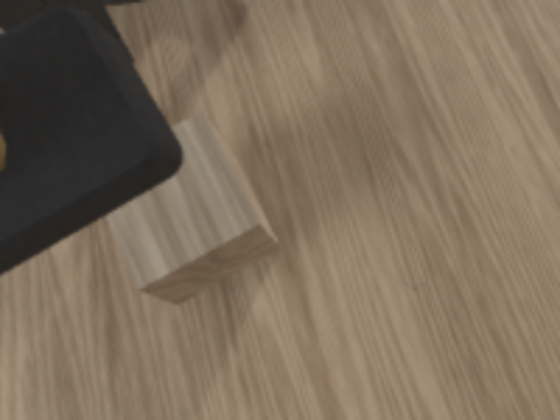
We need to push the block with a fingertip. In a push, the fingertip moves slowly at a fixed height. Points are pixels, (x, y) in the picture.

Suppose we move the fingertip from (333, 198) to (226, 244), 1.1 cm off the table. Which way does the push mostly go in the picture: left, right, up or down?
left

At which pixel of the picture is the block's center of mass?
(189, 211)

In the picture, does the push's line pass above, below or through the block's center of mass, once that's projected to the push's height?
Below it

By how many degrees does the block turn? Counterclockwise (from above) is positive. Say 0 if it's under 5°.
-22
